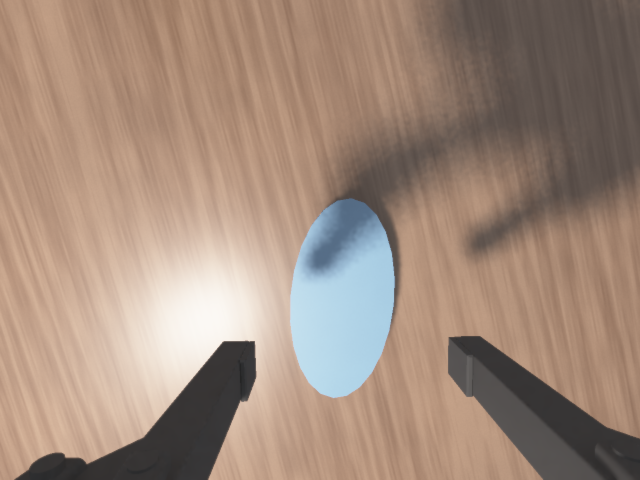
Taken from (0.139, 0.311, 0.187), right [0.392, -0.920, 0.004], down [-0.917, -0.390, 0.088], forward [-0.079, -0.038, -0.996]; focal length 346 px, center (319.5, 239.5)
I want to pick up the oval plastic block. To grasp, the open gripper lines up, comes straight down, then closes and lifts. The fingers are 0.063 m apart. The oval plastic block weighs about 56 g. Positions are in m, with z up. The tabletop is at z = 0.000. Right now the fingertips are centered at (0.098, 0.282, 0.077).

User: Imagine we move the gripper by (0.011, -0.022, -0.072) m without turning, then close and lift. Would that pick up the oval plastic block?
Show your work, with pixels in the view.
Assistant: Open fingertips: (325, 297) and (443, 295)
Their height above the table: 0.005 m
Way in: a finger hits the oval plastic block at (324, 290).
Answer: No

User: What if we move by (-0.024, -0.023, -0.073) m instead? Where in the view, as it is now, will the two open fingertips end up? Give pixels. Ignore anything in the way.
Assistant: (302, 355) and (417, 353)

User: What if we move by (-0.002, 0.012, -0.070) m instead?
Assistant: (256, 295) and (375, 293)
